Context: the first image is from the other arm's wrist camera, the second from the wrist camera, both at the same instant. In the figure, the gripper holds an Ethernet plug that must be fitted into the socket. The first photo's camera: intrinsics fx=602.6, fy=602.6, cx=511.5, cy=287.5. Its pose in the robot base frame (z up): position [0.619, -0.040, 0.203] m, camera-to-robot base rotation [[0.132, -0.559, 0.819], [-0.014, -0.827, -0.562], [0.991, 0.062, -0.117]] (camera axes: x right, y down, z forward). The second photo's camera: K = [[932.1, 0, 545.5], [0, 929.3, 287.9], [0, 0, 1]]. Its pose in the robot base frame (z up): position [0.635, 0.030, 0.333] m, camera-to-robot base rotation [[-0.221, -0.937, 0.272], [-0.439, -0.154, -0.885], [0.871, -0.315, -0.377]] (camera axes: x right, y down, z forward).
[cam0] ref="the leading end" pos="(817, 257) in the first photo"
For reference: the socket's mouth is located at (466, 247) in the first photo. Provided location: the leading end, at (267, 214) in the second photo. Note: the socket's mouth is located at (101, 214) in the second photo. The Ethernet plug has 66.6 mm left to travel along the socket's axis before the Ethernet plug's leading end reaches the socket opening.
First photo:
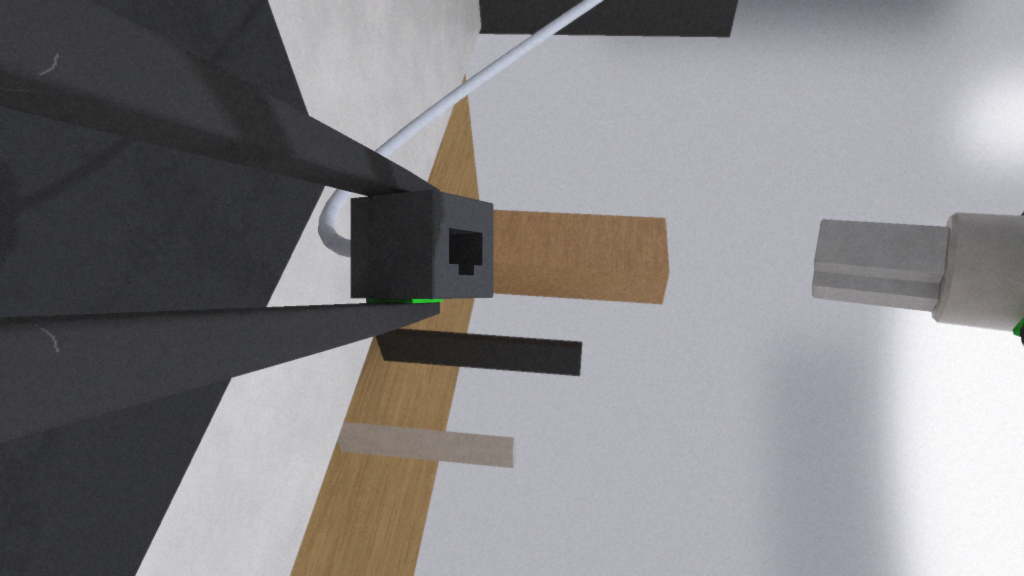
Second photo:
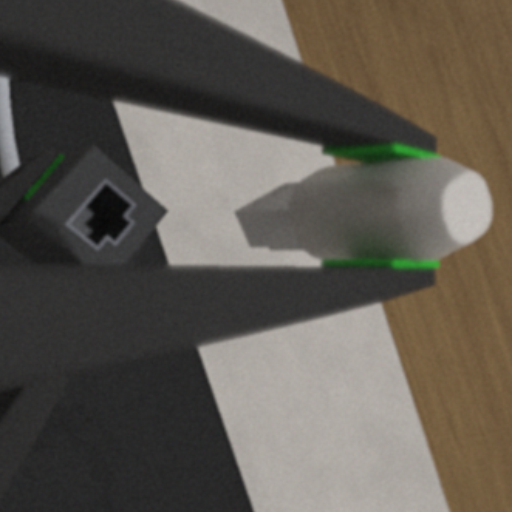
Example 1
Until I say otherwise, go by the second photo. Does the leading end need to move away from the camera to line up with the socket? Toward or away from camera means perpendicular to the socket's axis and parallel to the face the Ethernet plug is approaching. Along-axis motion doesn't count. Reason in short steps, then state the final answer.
The second photo: leading end at (267, 214), socket at (101, 214)
The first photo: leading end at (817, 257), socket at (466, 247)
Let g be the gap along the axis, d the offset away from the second photo's camera, and s the offset downward in the second photo
s ≈ 6.4 mm
In the second photo it looks 24.5 mm out along the axis: 0.4 g + 0.92 d - 0.03 s = 24.5
In the first photo it looks 51.5 mm out along the axis: 0.82 g + 0.43 d - 0.37 s = 51.5
Solving: g = 66.9 mm, d = -2.2 mm
Final answer: Yes
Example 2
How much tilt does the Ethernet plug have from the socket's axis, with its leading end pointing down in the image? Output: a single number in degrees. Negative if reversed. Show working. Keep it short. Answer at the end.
Leading end at (267, 214)
30 mm back along its center line: (392, 210)
If it were straight, that would be at (376, 194)
The difference has a component of 19.1 px down in the image
At about 6.74 px/mm, that's 19.1 / 6.74 = 2.8 mm
Its tail end leans asin(2.8 / 30) = 5° that way, so its leading end points up in the image
Final answer: -5
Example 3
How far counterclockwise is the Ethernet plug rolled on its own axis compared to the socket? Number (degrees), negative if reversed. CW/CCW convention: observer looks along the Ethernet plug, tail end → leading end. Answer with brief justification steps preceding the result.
Across its leading end, its midline runs from (256, 190) to (277, 237)
Matched to the socket, that would run from (250, 196) to (283, 232)
So it's rolled about 22° clockwise
Final answer: -22
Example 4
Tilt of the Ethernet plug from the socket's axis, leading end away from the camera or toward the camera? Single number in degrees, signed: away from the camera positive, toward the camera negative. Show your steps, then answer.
If it were straight, the Ethernet plug would be seen about 32° from end-on
It's seen about 37° from end-on
Its tail end leans 37 - 32 = 5° away from the camera, so its leading end points toward the camera
Final answer: -5
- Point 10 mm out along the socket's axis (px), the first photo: (506, 245)
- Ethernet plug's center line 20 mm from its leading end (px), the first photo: (987, 272)
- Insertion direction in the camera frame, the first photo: [-0.86, 0.00, 0.51]
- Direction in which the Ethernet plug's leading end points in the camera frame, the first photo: [-0.86, -0.12, 0.50]
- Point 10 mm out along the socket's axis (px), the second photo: (121, 209)
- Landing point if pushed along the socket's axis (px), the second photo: (100, 245)
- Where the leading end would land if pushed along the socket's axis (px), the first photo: (451, 265)
